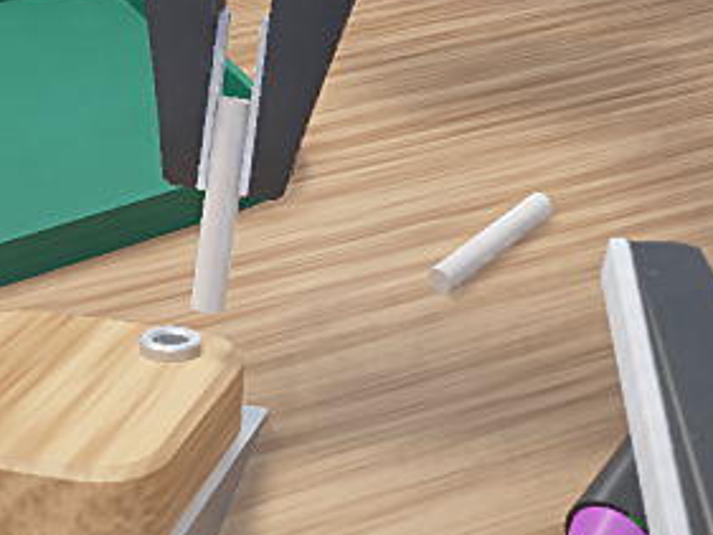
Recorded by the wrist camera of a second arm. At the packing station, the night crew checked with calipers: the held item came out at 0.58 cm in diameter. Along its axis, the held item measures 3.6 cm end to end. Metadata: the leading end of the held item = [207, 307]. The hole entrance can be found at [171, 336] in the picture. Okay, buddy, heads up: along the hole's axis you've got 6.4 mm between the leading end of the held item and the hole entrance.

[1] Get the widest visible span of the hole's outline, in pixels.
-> 36 px
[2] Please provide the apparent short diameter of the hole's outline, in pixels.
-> 13 px
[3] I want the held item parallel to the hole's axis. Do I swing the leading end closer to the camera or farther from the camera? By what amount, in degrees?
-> farther, 4°
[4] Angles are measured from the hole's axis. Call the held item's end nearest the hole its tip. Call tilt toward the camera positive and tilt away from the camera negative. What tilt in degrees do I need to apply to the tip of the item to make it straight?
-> -4°
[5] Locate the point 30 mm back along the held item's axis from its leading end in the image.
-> [230, 137]
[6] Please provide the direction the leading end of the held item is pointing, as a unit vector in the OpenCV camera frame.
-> [-0.14, 0.98, 0.16]
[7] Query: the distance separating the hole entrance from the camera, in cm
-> 26.7 cm
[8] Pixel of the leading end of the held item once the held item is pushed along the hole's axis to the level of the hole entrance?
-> [206, 342]
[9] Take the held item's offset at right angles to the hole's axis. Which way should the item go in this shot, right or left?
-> It should go left.
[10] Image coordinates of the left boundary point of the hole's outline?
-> [152, 336]
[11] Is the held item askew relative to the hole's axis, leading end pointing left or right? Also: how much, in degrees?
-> left, 5°
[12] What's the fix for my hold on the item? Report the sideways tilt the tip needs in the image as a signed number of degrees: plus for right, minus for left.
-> 5°
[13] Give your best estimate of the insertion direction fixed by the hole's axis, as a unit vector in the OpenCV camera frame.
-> [-0.06, 0.97, 0.24]
